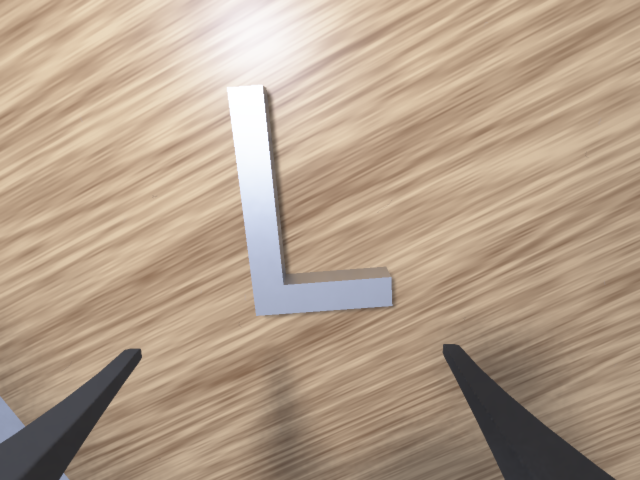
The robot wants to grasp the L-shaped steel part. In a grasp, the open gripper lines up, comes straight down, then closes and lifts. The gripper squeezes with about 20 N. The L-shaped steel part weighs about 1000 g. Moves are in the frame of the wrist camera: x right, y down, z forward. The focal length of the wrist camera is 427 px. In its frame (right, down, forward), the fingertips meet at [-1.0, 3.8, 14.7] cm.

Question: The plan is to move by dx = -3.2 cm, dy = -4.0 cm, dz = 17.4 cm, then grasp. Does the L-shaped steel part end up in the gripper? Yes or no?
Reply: Yes
